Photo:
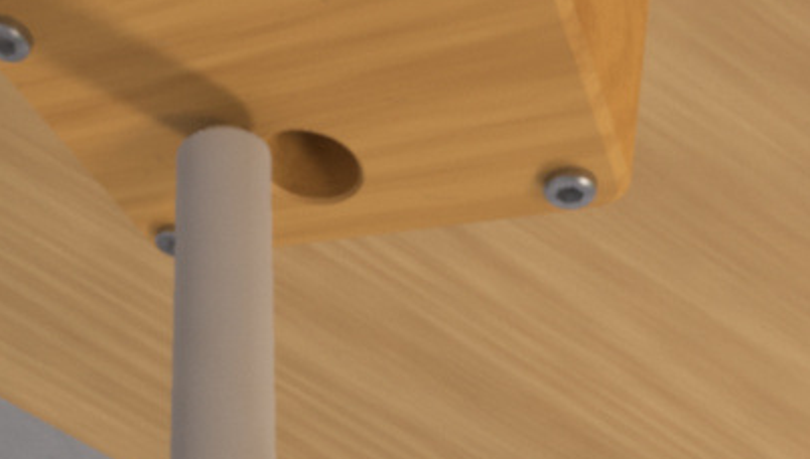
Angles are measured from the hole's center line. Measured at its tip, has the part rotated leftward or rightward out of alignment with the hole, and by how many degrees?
Leftward, 14°

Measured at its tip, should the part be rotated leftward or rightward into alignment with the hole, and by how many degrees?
Rightward, 14°

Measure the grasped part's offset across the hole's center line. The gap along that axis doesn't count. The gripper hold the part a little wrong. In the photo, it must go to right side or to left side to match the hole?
Right side

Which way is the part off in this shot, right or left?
It's off to the left.

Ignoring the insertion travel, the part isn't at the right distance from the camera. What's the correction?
Move it farther from the camera.

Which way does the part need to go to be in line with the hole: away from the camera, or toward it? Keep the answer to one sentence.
It needs to go away from the camera.
